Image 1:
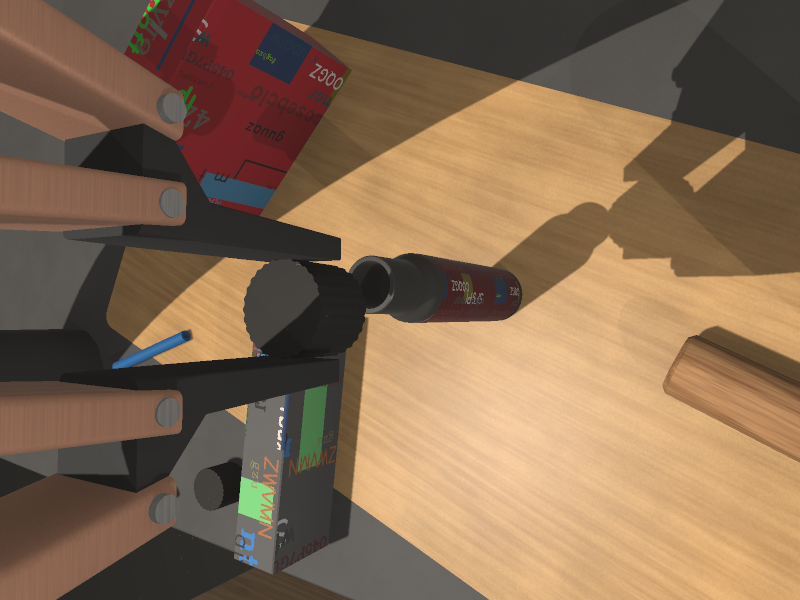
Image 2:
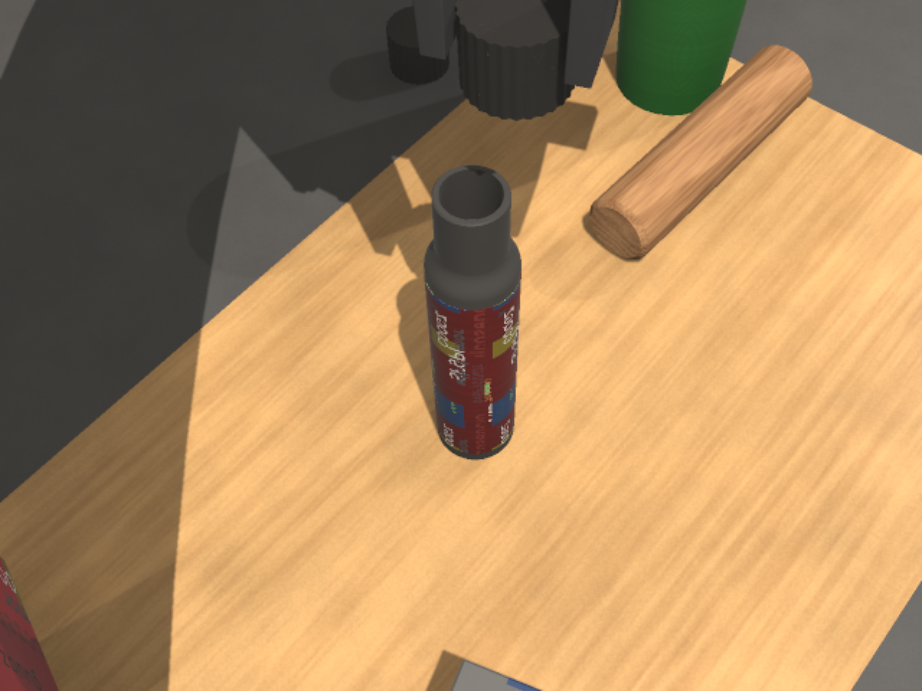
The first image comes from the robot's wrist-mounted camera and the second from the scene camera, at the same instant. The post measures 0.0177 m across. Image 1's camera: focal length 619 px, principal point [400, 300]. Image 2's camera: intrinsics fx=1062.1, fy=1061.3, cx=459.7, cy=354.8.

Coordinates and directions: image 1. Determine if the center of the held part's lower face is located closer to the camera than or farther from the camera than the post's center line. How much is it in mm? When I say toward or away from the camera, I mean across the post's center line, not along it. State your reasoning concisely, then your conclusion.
Image 1: leading end at [327, 310], post at [369, 284]
Image 2: leading end at [517, 78], post at [471, 194]
Let g be the gap along the axis, d the offset away from image 1's camera, and s the offset downward in image 1
s ≈ 7.6 mm
In image 1 it looks 10.0 mm out along the axis: 0.54 g + 0.84 d - 0.03 s = 10.0
In image 2 it looks 22.5 mm out along the axis: 0.65 g - 0.71 d - 0.26 s = 22.5
Solving: g = 29.9 mm, d = -7.1 mm
Final answer: closer, 7.1 mm

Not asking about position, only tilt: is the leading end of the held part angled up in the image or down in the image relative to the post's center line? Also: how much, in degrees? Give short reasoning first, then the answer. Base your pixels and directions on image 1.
Leading end at [327, 310]
10 mm back along its center line: [302, 309]
If it were straight, that would be at [302, 310]
The difference has a component of 0.8 px up in the image
At about 4.19 px/mm, that's 0.8 / 4.19 = 0.2 mm
Its tail end leans asin(0.2 / 10) = 1° that way, so its leading end points down in the image
Final answer: down, 1°

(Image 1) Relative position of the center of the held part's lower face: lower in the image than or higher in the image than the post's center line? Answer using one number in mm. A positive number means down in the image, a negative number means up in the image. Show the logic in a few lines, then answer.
Leading end at [327, 310], post at [369, 284]
Gap along the axis ≈ 29.8 mm
Pushed straight on, it lands at [388, 311]
Its miss has a component of 25.7 px down in the image
Scale that way ≈ 3.37 px/mm
Offset = 25.7 / 3.37 = 7.6 mm
Final answer: 7.6
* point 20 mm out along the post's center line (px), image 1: [329, 281]
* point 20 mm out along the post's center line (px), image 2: [470, 129]
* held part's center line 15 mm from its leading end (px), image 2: [517, 17]
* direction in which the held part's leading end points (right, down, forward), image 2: [0.04, 0.54, 0.84]
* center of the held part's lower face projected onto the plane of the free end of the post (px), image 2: [514, 179]

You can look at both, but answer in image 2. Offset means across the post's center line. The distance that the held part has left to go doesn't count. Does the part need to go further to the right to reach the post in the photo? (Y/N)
N

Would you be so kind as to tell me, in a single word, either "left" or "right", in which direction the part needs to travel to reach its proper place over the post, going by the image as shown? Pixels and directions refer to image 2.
left
